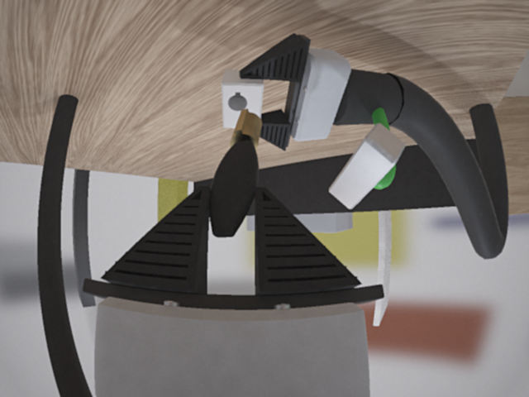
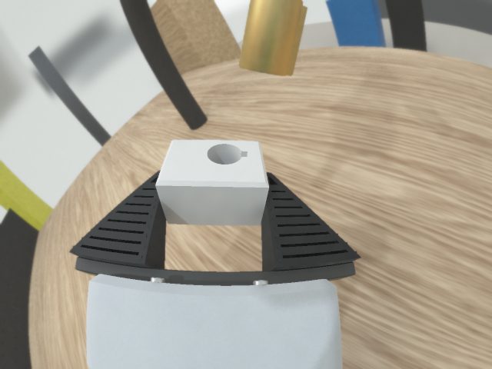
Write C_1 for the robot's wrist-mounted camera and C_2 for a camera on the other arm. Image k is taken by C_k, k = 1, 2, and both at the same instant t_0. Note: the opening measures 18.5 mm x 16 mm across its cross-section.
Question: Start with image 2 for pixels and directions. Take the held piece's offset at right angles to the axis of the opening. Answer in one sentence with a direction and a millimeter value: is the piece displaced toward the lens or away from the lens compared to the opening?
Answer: It is displaced 9.0 mm toward the lens.
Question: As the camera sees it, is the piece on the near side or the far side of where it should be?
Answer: the near side
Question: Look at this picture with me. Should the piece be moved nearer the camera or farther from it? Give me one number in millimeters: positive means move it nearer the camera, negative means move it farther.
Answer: -9.0 mm
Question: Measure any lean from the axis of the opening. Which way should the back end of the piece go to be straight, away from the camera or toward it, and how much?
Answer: Toward the camera, 8 degrees.
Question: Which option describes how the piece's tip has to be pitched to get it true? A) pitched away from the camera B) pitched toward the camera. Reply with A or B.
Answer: A
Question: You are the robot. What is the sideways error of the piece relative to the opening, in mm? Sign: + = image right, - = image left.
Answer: +11.8 mm
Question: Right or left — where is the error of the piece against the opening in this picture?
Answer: Right
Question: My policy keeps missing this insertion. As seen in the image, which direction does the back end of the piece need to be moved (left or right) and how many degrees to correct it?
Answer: Left, 4 degrees
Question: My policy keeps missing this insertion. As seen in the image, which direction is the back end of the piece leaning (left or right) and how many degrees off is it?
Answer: Right, 4 degrees
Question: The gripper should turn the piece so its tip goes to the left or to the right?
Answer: So the tip goes to the right.
